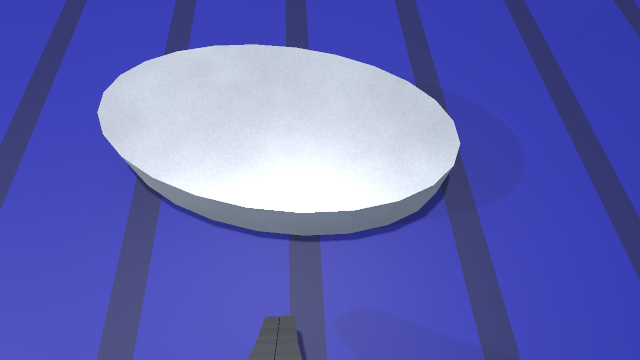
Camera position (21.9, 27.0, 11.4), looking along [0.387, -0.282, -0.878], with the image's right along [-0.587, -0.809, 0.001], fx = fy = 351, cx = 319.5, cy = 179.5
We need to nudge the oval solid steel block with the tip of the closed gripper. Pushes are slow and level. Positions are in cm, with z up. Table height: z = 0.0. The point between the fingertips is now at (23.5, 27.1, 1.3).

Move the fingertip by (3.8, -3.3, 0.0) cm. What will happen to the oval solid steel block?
It slides, and turns counterclockwise by about 10° (seen from above).

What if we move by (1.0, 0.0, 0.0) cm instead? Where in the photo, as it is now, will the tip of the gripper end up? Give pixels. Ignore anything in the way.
(261, 290)

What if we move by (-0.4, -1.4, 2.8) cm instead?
(334, 279)

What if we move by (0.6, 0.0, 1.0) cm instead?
(262, 294)
